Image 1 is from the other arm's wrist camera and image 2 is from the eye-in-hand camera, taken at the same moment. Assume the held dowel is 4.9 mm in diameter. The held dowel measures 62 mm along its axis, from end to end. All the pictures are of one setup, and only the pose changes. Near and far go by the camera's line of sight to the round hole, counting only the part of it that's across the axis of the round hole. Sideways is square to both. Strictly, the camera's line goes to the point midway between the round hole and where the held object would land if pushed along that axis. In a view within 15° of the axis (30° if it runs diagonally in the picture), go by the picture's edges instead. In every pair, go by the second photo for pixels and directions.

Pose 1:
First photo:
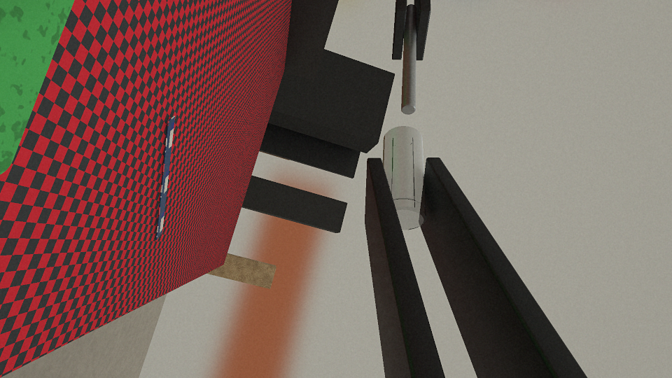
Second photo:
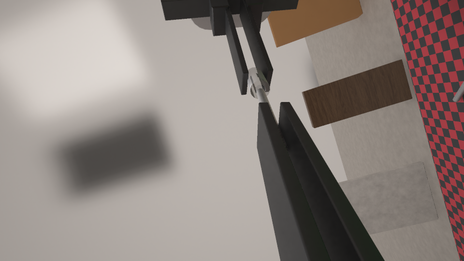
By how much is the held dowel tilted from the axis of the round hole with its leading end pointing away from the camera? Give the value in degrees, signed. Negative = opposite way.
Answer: 1

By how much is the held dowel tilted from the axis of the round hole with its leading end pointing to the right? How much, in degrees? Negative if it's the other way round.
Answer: 1
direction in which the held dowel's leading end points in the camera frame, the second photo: [-0.02, -0.48, 0.88]

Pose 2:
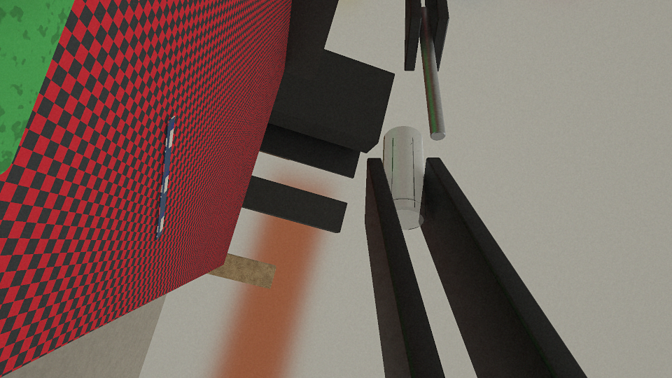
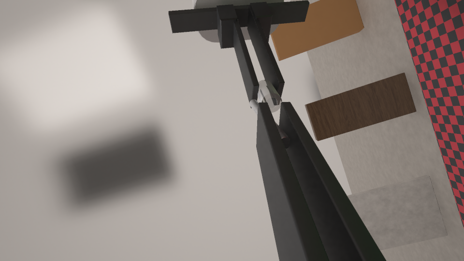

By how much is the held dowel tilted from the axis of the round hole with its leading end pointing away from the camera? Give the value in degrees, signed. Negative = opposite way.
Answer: 5

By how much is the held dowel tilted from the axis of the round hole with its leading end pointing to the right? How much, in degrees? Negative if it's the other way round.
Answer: -6
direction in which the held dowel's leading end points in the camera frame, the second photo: [-0.10, -0.33, 0.94]

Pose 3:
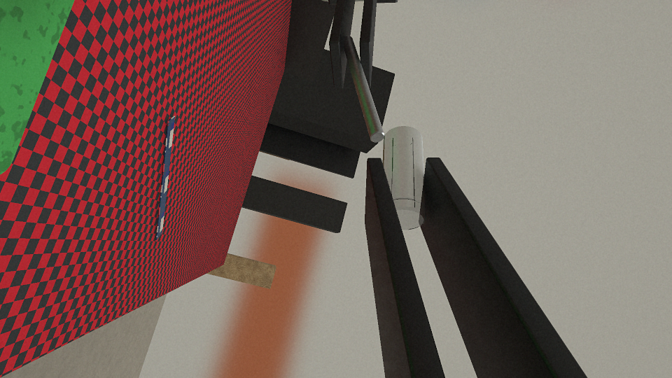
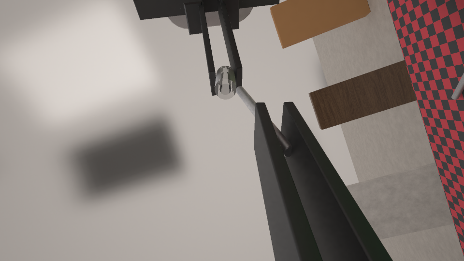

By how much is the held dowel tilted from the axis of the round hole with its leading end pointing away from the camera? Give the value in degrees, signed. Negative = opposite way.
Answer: -4

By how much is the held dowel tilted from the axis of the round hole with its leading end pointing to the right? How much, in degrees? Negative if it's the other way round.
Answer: -14
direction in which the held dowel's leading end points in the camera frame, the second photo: [-0.27, -0.50, 0.82]

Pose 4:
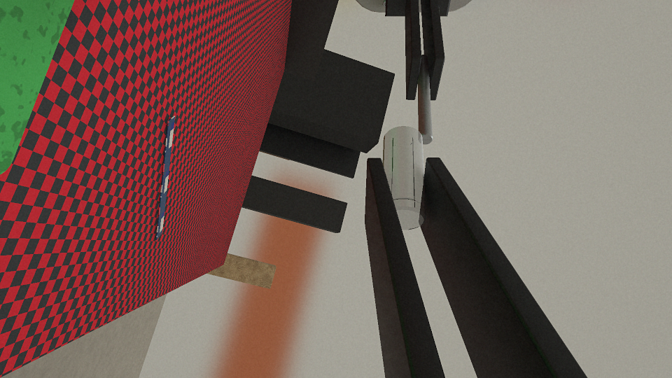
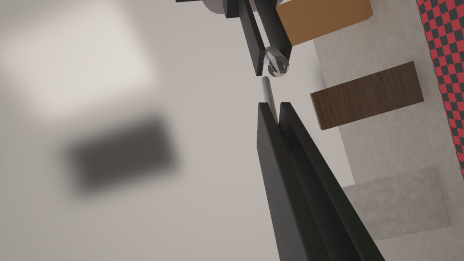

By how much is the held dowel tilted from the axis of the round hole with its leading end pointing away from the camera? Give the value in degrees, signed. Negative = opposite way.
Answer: -7

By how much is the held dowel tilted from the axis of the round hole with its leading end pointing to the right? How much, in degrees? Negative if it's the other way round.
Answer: 8
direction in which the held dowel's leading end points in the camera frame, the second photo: [0.02, -0.63, 0.78]

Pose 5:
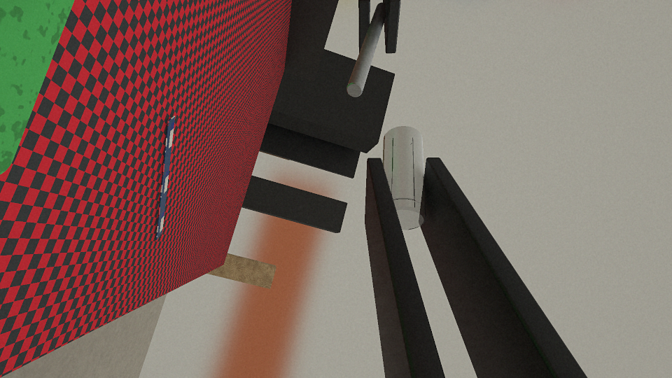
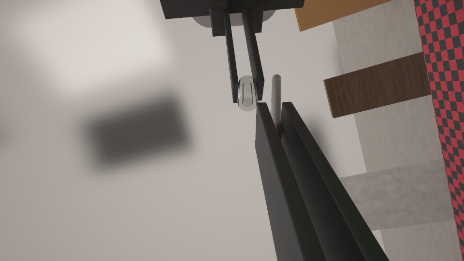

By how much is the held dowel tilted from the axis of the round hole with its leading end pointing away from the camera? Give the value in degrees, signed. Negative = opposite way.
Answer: -6

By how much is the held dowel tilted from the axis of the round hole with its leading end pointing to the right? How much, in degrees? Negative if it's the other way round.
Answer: 8
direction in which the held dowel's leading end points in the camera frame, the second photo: [0.15, -0.65, 0.74]
